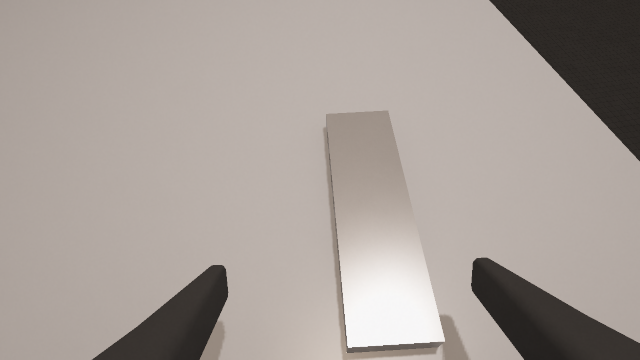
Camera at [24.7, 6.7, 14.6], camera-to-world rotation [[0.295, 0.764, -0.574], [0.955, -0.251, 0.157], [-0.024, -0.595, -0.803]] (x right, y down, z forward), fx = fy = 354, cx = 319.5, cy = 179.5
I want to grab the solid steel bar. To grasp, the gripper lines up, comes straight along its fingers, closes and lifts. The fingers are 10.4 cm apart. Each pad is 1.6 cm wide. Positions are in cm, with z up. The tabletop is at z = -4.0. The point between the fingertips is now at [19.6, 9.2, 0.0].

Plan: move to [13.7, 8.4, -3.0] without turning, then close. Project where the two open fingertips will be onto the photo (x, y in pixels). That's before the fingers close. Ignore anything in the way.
[211, 209] and [389, 204]

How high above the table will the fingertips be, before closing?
1.0 cm

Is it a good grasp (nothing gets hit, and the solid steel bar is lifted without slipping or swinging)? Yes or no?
No

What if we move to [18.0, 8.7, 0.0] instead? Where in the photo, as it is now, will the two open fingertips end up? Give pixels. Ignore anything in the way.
[211, 250] and [442, 243]

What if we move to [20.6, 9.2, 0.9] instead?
[225, 296] and [493, 289]

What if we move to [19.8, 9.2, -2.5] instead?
[240, 304] and [457, 298]
